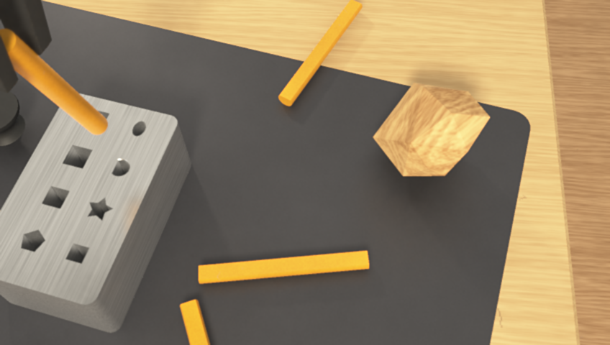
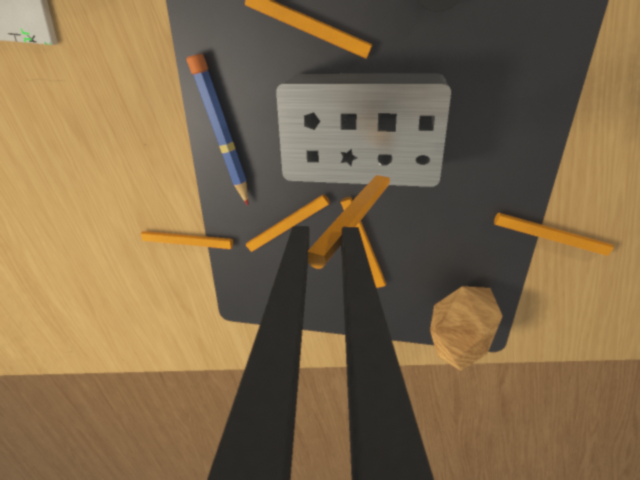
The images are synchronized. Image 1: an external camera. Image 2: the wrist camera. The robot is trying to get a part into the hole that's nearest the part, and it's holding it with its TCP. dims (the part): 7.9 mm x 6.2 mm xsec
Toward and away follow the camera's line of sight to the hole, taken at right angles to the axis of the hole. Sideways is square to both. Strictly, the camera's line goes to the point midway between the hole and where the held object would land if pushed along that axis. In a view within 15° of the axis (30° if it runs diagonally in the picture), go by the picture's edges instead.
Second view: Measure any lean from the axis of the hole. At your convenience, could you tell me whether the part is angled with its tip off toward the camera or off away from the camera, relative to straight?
Toward
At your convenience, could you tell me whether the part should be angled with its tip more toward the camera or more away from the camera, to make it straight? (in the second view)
Away
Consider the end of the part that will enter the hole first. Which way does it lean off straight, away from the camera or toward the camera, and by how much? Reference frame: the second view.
Toward the camera, 3°
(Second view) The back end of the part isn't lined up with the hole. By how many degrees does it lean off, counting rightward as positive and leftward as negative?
-15°
